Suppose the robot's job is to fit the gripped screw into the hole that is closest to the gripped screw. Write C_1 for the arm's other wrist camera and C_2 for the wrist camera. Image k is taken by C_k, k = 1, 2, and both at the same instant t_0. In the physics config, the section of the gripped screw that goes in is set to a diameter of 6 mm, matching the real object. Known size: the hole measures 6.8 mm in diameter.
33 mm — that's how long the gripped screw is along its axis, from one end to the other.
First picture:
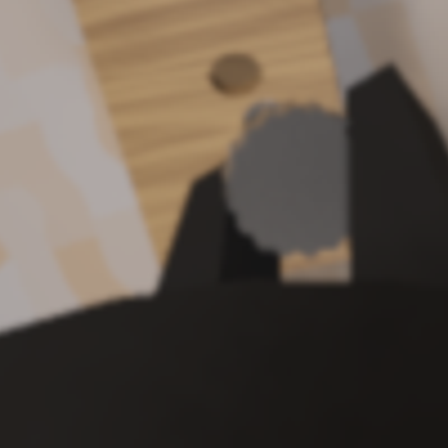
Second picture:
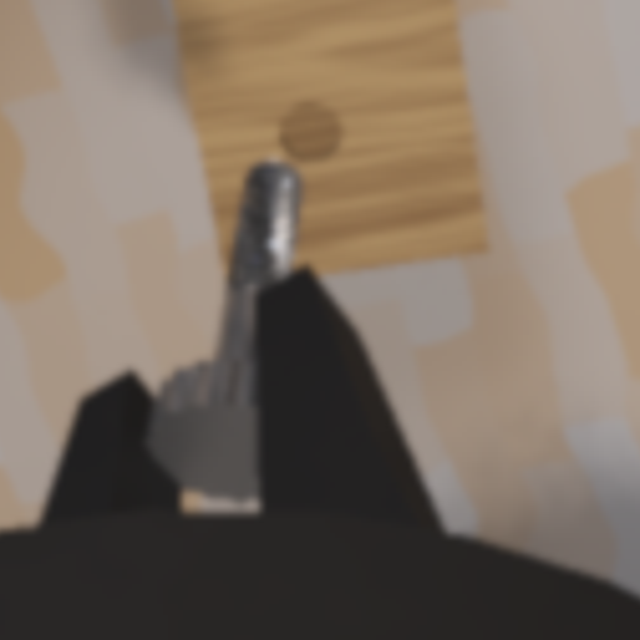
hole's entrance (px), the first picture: (235, 74)
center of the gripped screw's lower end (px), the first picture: (266, 124)
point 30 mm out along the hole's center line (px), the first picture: (246, 233)
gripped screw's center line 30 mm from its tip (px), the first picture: (298, 175)
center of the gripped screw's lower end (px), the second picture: (274, 179)
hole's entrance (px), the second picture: (310, 132)
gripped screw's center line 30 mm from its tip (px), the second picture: (235, 423)
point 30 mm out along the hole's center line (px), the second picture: (299, 223)
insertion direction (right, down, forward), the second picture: [0.09, -0.30, 0.95]
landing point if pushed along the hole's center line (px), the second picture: (280, 144)
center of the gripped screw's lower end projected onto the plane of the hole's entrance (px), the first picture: (260, 64)
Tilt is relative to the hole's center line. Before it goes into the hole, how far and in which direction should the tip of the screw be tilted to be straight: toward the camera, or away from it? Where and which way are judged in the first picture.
27° toward the camera
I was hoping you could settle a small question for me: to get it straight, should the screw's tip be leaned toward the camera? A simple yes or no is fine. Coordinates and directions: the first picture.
Yes
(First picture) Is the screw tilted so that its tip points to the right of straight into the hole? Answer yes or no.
no
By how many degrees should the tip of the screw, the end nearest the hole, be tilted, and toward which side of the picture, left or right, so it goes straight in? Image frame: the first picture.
4° to the right
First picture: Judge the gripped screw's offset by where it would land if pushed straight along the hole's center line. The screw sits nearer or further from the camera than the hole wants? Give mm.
Nearer, 1 mm.
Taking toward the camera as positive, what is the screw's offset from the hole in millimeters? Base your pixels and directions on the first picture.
1 mm
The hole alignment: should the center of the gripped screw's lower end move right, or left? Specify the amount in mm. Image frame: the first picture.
left, 3 mm
